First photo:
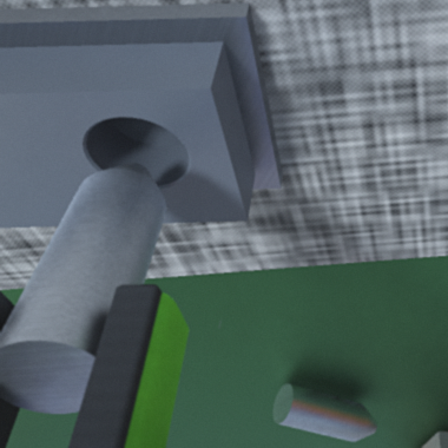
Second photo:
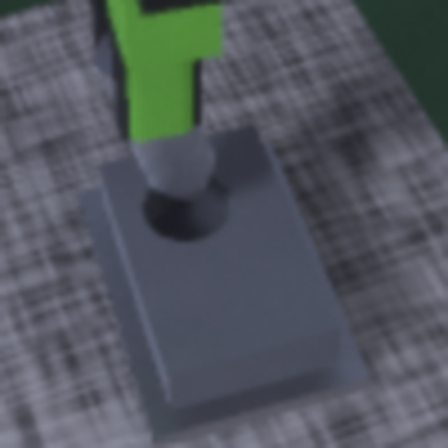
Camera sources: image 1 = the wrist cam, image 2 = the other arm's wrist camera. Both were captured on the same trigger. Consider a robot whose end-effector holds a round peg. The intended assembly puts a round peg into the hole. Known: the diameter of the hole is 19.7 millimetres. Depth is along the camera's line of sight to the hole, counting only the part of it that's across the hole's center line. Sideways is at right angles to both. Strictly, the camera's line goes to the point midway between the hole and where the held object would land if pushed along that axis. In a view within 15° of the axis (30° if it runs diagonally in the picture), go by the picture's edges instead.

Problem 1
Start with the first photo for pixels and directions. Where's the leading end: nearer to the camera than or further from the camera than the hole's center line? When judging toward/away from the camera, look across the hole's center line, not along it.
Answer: further
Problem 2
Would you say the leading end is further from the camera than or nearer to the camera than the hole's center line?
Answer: further
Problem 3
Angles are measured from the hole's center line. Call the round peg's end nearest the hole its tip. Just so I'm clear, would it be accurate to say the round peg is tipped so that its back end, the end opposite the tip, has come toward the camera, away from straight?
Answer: Yes
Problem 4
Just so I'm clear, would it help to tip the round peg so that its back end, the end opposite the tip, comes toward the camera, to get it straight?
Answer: No
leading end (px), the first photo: (134, 174)
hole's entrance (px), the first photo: (138, 155)
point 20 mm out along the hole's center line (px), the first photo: (108, 236)
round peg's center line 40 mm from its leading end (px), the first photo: (65, 339)
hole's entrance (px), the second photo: (187, 204)
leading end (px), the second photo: (191, 192)
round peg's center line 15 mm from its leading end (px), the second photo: (173, 149)
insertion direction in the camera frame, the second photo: [0.02, 0.53, 0.85]
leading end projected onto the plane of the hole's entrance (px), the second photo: (192, 203)
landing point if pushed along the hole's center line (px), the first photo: (139, 159)
